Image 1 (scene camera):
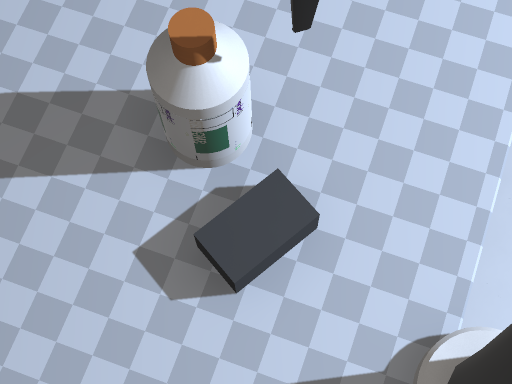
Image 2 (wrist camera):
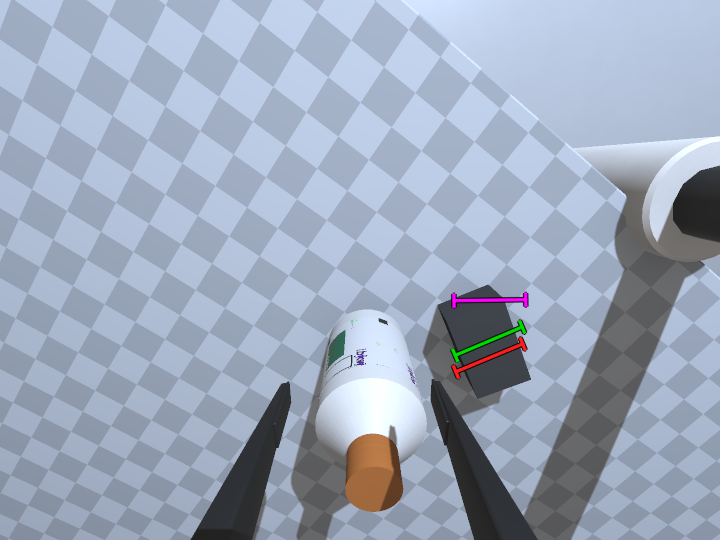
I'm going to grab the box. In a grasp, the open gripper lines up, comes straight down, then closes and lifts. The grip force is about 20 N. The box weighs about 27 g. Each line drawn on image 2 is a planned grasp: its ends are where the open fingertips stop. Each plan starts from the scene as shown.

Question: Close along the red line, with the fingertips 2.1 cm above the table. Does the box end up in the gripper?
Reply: Yes

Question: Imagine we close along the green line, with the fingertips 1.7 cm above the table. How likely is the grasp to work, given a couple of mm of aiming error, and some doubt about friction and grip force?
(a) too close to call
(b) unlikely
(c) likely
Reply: c
